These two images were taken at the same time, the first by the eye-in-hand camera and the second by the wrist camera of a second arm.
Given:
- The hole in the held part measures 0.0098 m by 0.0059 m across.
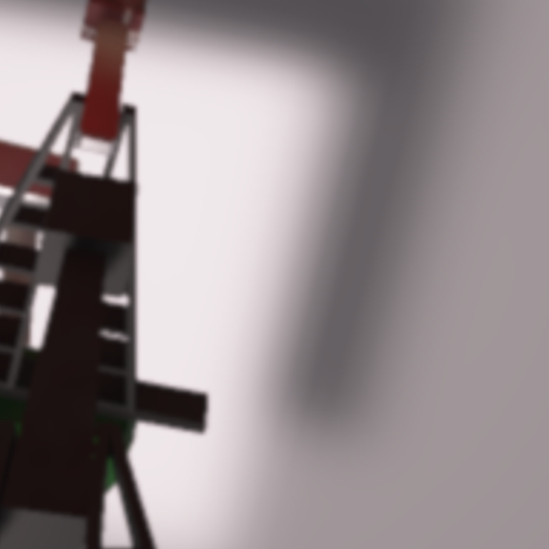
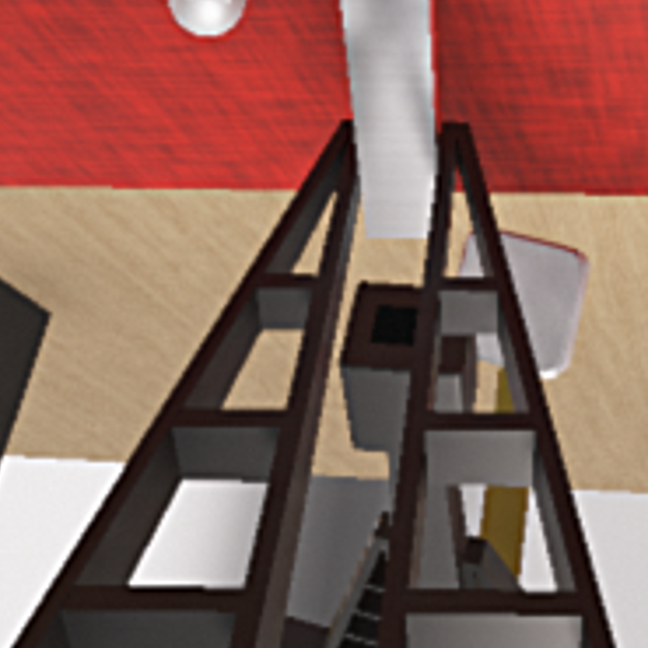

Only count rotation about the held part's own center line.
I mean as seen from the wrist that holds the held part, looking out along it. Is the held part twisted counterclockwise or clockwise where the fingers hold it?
clockwise
